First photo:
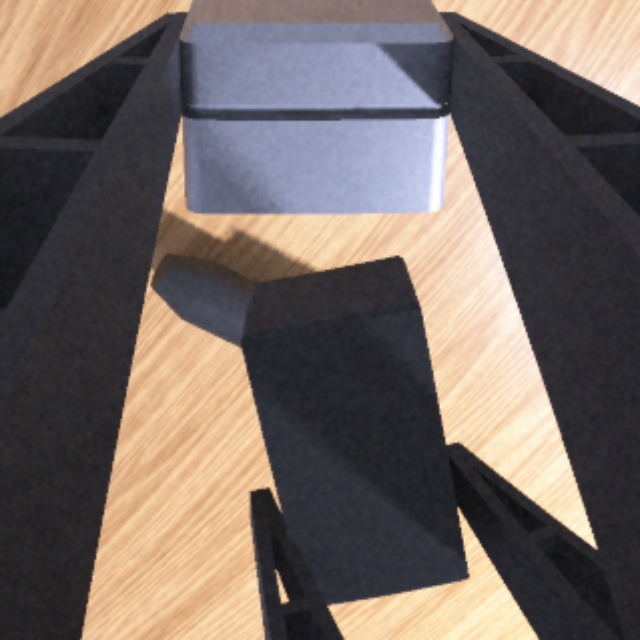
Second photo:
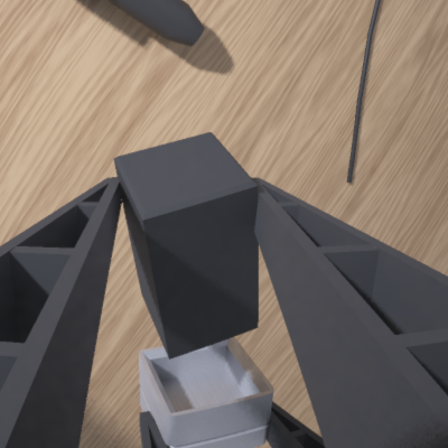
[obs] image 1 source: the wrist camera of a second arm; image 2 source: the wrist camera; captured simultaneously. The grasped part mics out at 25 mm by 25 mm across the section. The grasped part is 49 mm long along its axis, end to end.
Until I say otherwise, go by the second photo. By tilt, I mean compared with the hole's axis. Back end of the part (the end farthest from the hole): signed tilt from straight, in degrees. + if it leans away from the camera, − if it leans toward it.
-17.8°
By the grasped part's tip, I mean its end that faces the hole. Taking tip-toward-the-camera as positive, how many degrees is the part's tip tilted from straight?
-17.8 degrees
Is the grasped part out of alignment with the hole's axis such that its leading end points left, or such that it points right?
right
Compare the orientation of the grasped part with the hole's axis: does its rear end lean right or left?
left
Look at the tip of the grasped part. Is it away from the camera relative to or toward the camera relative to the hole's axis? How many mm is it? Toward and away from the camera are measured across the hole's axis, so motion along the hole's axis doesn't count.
1.2 mm toward
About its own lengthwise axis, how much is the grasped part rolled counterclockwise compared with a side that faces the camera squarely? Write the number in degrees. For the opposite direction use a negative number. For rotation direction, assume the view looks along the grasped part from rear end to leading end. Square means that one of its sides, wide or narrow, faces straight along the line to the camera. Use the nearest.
15.9
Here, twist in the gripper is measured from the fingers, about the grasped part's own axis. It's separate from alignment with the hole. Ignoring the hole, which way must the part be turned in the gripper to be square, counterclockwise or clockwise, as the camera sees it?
It must be turned clockwise in the gripper.
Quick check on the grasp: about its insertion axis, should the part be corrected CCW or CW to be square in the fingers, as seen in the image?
CW
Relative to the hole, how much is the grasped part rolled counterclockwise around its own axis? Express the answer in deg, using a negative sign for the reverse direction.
0.5
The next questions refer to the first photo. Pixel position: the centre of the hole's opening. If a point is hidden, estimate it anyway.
(311, 160)
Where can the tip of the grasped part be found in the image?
(327, 292)
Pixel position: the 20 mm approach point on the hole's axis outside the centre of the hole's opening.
(309, 281)
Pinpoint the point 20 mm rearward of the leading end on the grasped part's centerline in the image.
(352, 409)
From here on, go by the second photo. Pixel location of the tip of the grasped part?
(197, 313)
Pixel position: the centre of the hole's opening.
(203, 371)
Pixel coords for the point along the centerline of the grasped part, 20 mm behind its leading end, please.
(191, 262)
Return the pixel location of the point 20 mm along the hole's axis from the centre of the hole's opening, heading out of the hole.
(206, 316)
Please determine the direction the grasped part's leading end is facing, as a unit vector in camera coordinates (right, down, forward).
[0.10, 0.86, 0.50]
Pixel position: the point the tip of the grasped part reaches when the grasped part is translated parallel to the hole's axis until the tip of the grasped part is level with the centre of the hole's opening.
(195, 373)
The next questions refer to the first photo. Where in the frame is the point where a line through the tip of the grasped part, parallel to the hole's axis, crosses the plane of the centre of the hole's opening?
(330, 160)
